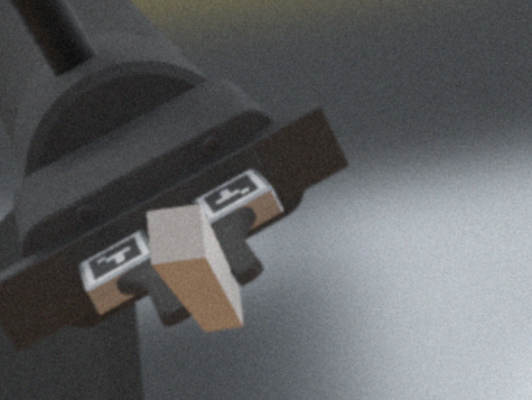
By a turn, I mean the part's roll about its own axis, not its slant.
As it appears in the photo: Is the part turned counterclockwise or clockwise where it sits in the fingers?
clockwise
